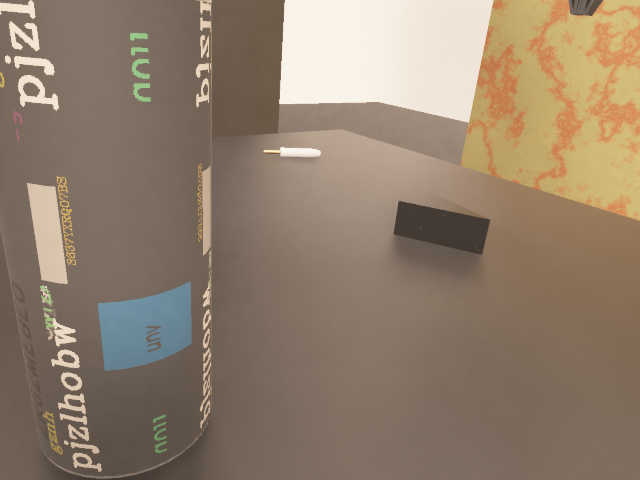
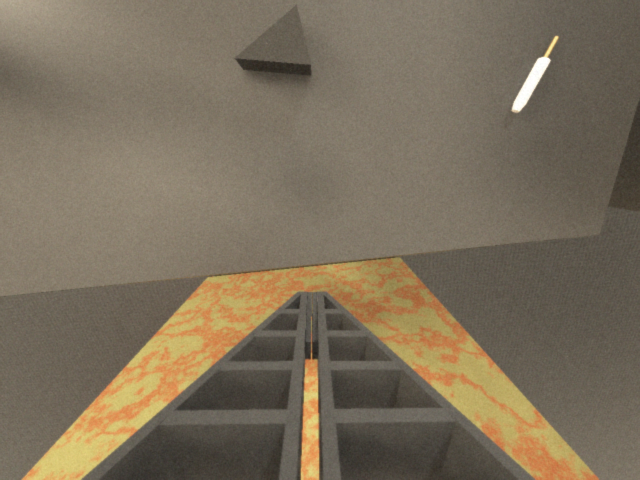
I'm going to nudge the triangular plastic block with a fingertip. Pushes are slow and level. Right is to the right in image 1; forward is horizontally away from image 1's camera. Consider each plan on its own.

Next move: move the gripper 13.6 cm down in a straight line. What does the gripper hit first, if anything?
Nothing

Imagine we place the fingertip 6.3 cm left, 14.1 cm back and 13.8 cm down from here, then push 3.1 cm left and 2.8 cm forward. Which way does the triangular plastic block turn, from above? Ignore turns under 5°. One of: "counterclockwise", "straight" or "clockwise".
straight

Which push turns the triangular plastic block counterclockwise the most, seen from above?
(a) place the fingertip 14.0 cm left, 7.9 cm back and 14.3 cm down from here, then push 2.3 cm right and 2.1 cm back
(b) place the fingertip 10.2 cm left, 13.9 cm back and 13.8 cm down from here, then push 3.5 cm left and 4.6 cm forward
(a)

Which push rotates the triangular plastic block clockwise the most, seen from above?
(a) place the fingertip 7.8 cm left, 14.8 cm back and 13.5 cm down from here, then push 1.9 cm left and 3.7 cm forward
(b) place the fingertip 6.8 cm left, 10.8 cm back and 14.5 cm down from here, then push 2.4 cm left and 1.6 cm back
(b)
